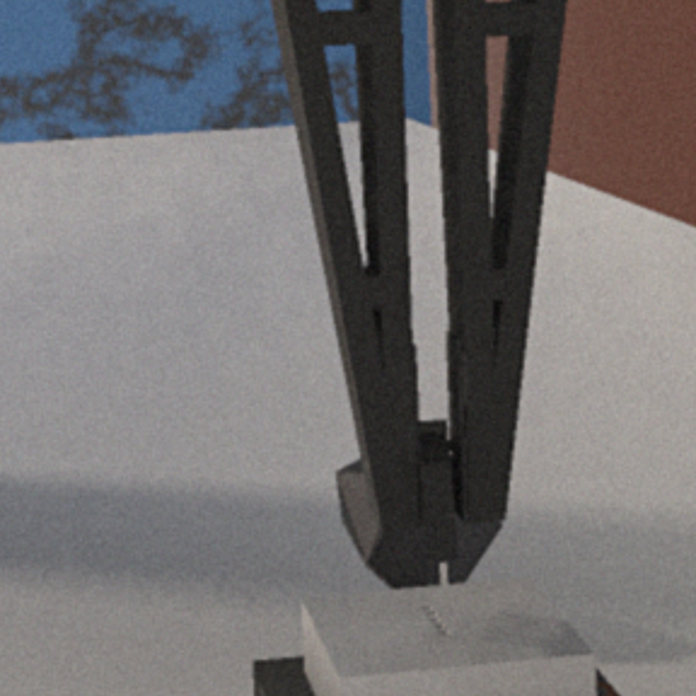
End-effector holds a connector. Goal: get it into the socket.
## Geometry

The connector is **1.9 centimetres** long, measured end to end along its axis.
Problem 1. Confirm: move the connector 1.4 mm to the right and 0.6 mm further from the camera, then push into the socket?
Not yet. That move goes the wrong way. Swing the connector's tail end 9 deg further from the camera, pivoting on its tip. Turn it 10 deg anticlockwise, as seen from its tail end. Move the connector 1.4 mm to the left and 0.6 mm further from the camera. Then guide it straight in.
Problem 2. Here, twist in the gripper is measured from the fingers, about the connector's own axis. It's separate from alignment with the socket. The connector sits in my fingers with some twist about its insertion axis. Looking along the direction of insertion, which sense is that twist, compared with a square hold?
Clockwise
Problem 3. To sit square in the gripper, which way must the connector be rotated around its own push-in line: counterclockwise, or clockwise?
It must be rotated counterclockwise, by 10 degrees.
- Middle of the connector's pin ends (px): (445, 590)
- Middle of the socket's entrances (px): (435, 619)
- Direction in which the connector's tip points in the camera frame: [0.08, 0.95, 0.31]
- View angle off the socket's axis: 73 deg
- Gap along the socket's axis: 3.7 mm
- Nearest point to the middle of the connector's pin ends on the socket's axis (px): (433, 589)
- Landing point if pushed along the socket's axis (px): (446, 621)
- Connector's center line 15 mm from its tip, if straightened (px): (440, 468)
